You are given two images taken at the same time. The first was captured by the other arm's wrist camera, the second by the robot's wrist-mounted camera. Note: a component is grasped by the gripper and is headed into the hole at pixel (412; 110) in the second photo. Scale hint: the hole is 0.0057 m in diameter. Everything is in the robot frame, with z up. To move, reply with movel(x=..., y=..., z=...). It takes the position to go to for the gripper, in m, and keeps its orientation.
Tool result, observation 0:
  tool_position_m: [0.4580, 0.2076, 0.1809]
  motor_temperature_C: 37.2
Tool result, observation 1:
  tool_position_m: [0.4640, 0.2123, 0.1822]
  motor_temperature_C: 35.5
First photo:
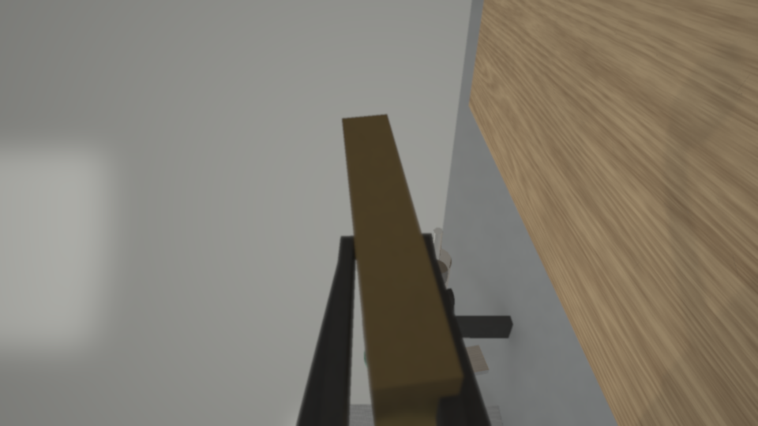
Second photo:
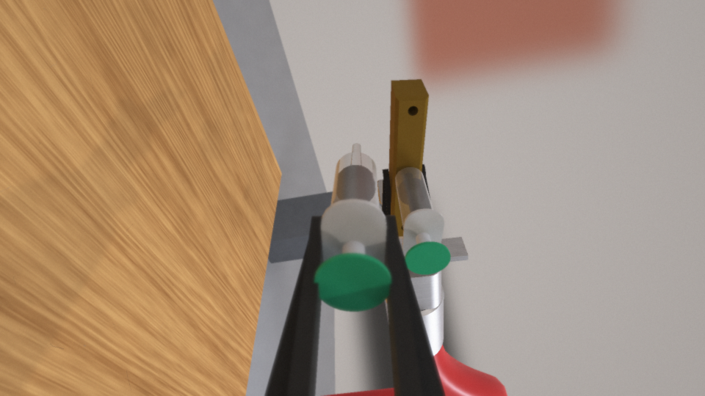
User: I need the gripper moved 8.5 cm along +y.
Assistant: movel(x=0.4640, y=0.2973, z=0.1822)
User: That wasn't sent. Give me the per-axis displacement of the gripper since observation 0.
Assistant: [0.0060, 0.0047, 0.0013]
